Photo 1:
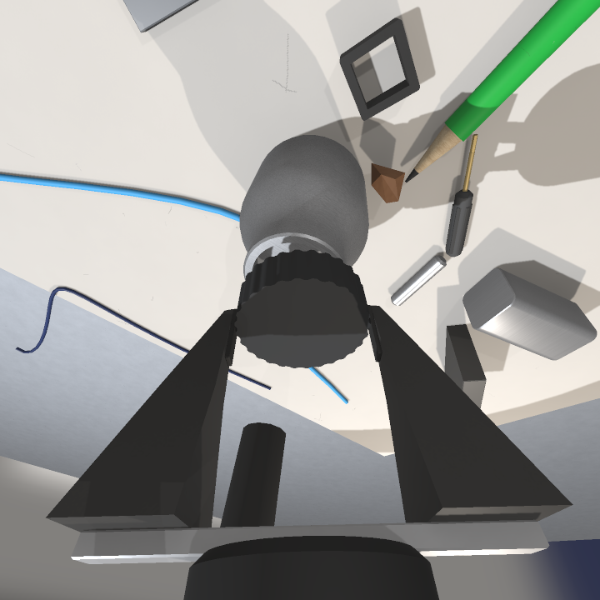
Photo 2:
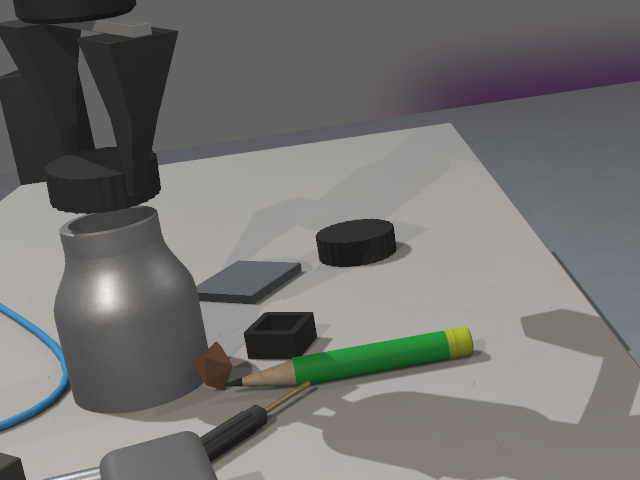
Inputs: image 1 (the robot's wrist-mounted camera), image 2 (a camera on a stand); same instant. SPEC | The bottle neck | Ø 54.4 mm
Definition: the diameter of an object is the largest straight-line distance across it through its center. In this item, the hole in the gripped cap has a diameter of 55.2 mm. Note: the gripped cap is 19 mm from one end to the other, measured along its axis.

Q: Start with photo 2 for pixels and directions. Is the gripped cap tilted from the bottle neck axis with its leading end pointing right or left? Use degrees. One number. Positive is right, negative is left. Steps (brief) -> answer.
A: Leading end at (106, 194)
10 mm back along its center line: (103, 177)
If it were straight, that would be at (102, 177)
The difference has a component of 1.0 px right
At about 1.89 px/mm, that's 1.0 / 1.89 = 0.5 mm
Its back end leans asin(0.5 / 10) = 3° that way, so its leading end points left
So: -3
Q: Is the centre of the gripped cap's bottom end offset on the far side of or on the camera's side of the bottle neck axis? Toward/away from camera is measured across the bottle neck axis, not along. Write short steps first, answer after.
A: Photo 2: leading end at (106, 194), bottle neck at (108, 219)
Photo 1: leading end at (301, 300), bottle neck at (294, 279)
Let g be the gap along the axis, d the offset away from photo 2's camera, and s the offset to the right in photo 2
s ≈ 1.6 mm
In photo 2 it looks 13.1 mm out along the axis: 0.97 g + 0.22 d = 13.1
In photo 1 it looks 5.3 mm across the axis (right is positive): -0.96 d + 0.29 s = 5.3
Solving: g = 14.6 mm, d = -5.0 mm
So: Camera's side
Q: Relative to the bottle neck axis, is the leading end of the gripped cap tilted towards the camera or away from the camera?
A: Away
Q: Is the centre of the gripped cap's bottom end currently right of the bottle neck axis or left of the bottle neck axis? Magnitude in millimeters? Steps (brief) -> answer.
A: Leading end at (106, 194), bottle neck at (108, 219)
Gap along the axis ≈ 14.6 mm
Pushed straight on, it lands at (111, 220)
Its miss has a component of 3.0 px right
Scale that way ≈ 1.86 px/mm
Offset = 3.0 / 1.86 = 1.6 mm
So: Right, 1.6 mm
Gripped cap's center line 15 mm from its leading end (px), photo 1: (302, 323)
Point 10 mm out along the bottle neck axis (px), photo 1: (292, 292)
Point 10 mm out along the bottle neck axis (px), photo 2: (104, 201)
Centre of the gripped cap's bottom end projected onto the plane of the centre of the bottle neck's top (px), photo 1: (304, 280)
